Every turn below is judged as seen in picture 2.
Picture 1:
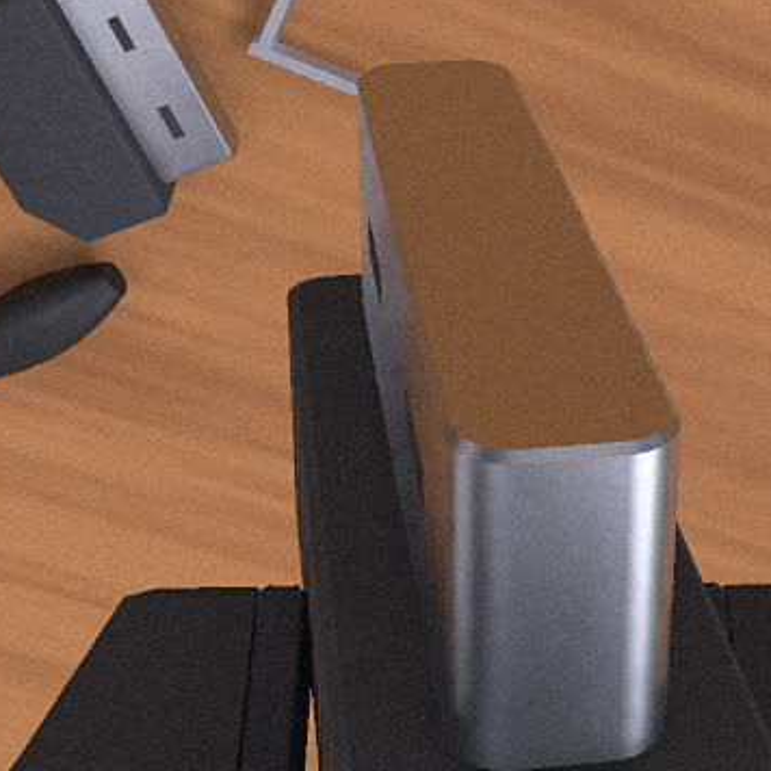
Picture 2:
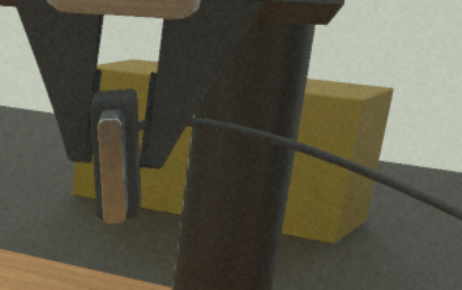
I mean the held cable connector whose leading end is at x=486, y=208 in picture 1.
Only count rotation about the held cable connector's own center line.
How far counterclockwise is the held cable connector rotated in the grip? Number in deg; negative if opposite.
9
